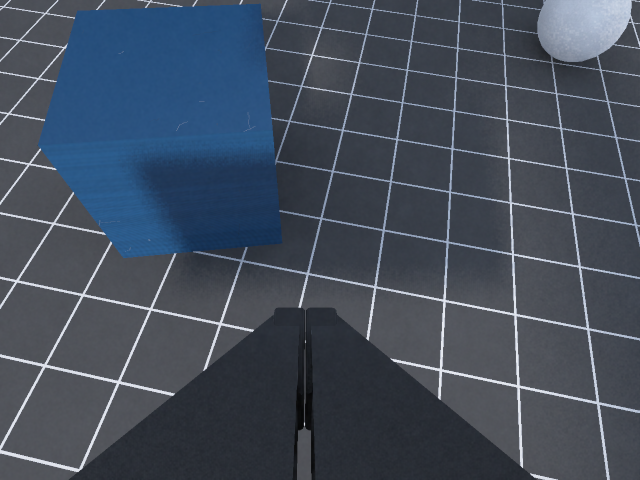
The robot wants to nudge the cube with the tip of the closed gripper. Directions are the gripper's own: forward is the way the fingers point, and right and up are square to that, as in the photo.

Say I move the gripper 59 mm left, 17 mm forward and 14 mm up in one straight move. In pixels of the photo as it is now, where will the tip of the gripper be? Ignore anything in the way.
(81, 242)

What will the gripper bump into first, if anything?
Nothing

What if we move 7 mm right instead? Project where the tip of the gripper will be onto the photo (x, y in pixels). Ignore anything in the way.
(334, 324)

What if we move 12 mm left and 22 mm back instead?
(244, 386)

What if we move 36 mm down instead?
(304, 439)

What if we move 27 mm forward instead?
(305, 274)

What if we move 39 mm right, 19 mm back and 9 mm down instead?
(491, 411)

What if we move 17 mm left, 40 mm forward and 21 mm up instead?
(251, 195)
